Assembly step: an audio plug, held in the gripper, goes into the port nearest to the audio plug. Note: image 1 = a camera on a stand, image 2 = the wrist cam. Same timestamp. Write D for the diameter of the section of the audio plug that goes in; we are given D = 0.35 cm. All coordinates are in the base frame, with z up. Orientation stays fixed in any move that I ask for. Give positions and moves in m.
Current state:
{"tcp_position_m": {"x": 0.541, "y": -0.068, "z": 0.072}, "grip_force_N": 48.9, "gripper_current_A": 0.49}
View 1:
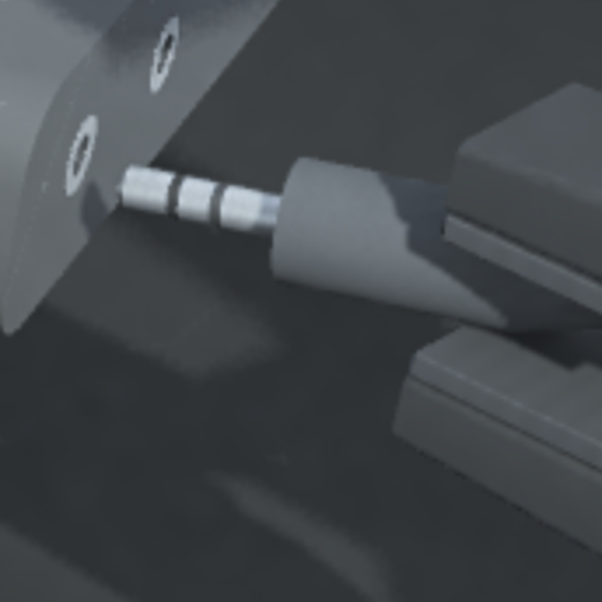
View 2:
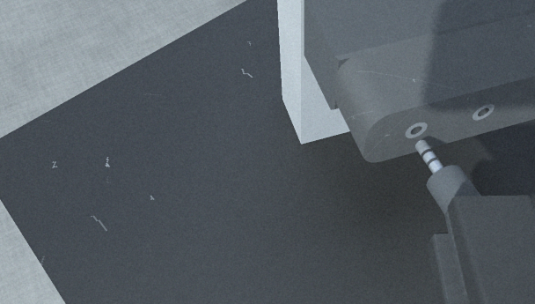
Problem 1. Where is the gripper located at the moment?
{"x": 0.541, "y": -0.068, "z": 0.072}
